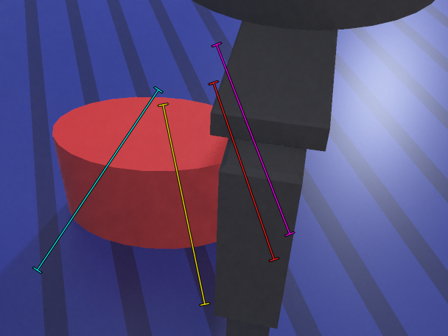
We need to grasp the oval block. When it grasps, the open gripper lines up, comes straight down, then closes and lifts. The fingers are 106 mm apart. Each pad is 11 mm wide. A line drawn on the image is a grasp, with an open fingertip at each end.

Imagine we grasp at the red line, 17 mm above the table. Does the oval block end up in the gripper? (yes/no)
no
